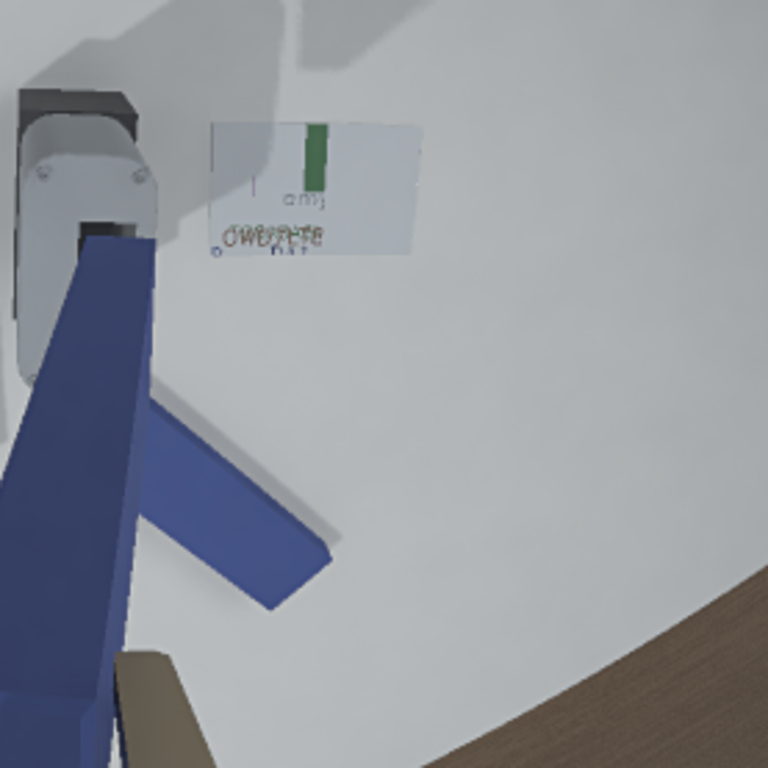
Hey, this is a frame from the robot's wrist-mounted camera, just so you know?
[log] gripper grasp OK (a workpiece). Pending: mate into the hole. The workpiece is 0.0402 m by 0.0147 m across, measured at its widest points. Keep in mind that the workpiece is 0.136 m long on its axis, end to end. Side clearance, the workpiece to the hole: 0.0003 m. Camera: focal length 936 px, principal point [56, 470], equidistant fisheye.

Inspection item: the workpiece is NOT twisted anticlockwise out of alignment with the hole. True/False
False

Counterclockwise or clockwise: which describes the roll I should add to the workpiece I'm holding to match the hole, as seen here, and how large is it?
Clockwise, 2.7°.

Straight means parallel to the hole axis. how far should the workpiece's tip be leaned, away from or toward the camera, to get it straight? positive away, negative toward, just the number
-2.9°

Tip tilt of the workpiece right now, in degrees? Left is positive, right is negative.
-9.3°

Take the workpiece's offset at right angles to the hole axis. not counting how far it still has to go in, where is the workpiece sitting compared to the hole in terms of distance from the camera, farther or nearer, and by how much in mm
nearer, 11 mm

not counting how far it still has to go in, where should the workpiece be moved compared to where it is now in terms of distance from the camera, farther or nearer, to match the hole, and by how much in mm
farther, 11 mm

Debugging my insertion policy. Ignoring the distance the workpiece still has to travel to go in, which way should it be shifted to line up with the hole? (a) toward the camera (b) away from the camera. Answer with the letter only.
b
